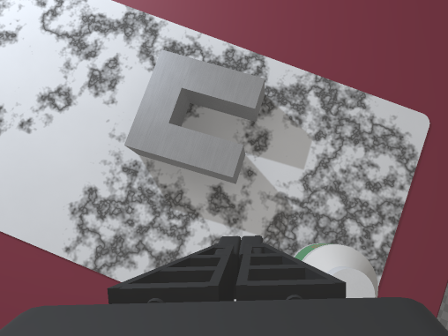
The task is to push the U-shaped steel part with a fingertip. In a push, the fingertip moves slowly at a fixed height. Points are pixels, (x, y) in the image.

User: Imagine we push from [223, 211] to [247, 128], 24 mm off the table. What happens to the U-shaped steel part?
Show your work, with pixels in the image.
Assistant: In the image, it goes mostly up.
The center of mass is at [194, 116].
The push's line passes right of the center of mass.
Pushing up, right of the center of mass, turns it counterclockwise.
Answer: It slides, and turns counterclockwise by about 35° (seen from above).
